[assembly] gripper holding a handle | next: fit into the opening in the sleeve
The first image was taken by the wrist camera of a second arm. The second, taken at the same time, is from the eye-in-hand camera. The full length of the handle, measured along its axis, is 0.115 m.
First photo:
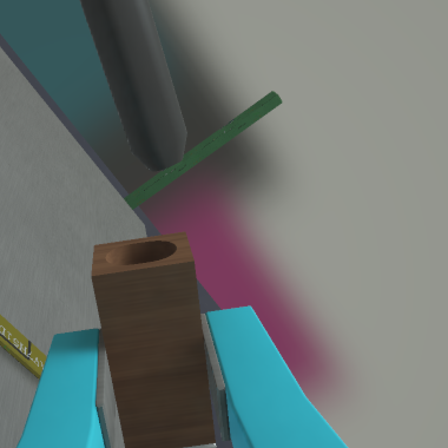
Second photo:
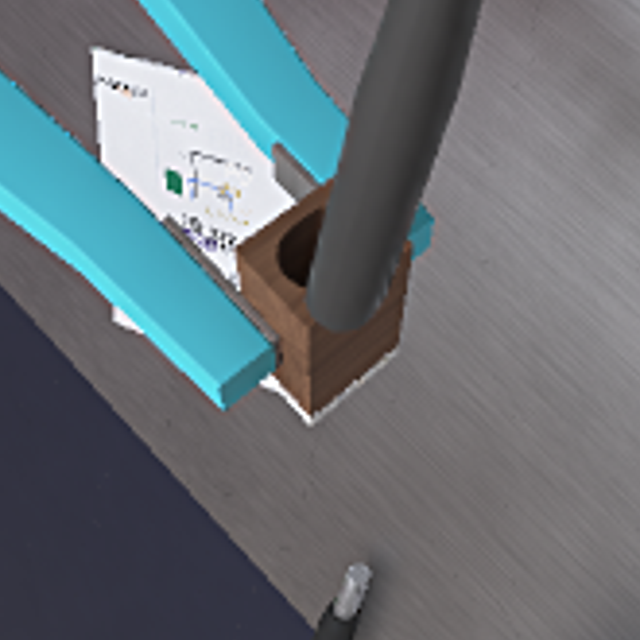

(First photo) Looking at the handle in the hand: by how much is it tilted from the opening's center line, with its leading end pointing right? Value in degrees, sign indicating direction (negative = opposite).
+10.1
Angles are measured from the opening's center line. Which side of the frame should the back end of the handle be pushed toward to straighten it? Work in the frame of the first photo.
Right
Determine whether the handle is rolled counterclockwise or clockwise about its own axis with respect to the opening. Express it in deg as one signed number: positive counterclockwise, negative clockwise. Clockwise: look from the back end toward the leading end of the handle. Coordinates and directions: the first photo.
+19.9
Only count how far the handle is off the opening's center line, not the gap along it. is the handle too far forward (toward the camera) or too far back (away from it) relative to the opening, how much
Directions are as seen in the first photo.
too far back, 10.8 mm
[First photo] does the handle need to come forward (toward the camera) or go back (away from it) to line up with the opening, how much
forward, 10.8 mm
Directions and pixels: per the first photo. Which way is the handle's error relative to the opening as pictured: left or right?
Right
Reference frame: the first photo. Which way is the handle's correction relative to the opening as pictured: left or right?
Left
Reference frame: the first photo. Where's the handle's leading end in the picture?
(166, 164)
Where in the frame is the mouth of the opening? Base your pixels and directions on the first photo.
(141, 252)
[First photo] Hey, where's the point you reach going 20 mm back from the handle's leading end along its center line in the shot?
(129, 47)
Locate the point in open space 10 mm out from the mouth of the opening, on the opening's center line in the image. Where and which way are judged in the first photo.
(132, 194)
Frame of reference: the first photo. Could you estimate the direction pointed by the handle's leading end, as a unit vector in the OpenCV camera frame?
[0.31, 0.85, 0.41]
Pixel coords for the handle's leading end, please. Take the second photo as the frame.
(342, 307)
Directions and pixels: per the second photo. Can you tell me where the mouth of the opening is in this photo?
(325, 246)
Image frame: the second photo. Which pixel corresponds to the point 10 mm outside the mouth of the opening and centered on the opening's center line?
(325, 209)
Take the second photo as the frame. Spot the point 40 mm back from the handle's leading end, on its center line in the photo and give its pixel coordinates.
(414, 71)
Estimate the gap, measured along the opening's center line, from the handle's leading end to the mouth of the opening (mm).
11.3 mm
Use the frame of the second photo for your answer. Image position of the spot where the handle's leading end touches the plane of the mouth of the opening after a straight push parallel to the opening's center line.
(341, 343)
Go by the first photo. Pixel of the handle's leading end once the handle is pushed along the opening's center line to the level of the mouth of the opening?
(174, 225)
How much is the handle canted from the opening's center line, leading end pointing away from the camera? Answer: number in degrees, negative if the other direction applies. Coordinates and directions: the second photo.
-6.9
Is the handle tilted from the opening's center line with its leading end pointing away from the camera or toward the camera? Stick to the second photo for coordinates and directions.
Toward
